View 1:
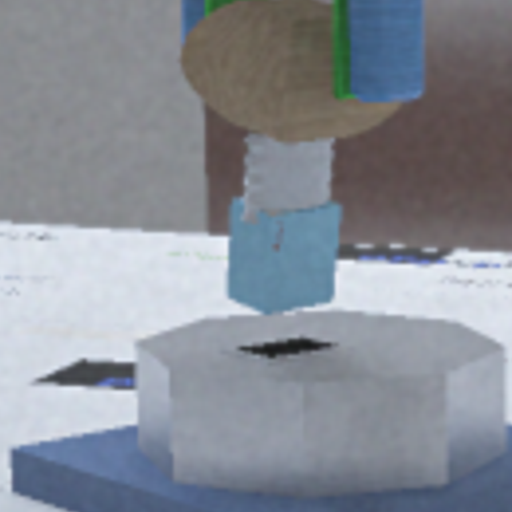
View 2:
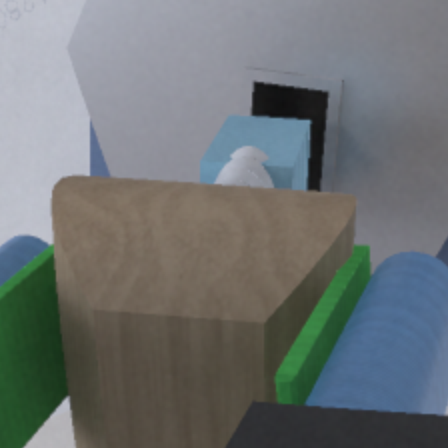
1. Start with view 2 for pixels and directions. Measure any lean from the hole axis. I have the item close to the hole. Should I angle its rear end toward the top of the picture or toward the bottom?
Top
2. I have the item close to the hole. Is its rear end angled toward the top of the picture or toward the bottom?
Bottom
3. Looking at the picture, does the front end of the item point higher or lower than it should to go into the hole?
higher
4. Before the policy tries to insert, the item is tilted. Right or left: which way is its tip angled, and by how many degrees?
Left, 9 degrees
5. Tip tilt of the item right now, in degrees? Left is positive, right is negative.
+9°
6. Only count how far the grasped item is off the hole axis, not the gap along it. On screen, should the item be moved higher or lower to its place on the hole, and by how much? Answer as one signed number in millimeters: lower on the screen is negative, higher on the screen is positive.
+2 mm
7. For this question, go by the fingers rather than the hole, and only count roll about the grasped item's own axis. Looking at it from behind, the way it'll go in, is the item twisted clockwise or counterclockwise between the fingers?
clockwise
